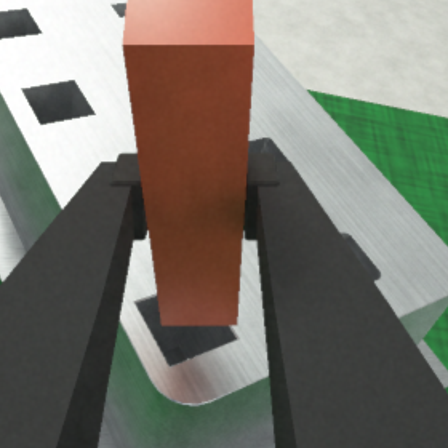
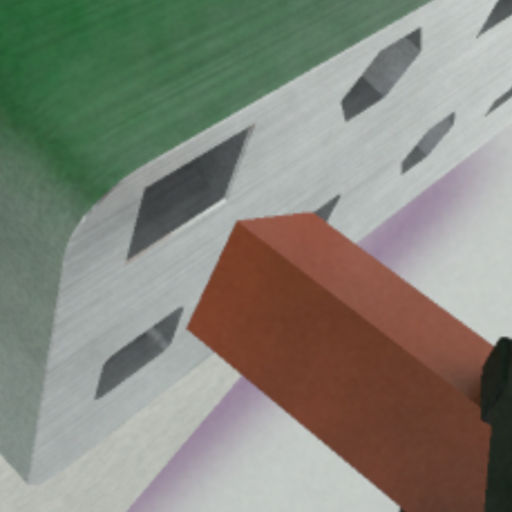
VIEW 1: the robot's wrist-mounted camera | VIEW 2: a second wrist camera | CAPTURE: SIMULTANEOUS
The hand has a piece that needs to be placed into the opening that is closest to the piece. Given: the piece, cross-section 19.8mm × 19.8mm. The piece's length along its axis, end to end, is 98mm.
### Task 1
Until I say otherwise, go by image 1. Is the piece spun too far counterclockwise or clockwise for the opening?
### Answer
Clockwise
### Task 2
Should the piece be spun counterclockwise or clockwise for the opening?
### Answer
Counterclockwise
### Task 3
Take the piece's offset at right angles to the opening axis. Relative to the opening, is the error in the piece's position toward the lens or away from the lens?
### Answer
Toward the lens
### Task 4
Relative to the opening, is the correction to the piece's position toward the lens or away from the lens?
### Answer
Away from the lens
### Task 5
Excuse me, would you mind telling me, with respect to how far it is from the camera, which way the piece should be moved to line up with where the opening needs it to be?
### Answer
Farther from the camera
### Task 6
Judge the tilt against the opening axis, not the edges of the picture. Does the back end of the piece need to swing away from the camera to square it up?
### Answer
Yes
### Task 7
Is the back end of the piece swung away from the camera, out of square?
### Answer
No
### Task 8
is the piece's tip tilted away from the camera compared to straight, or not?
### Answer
yes
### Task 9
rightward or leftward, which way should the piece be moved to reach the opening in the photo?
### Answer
leftward
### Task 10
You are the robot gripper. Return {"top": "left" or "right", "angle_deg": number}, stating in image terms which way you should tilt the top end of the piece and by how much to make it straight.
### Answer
{"top": "right", "angle_deg": 9}
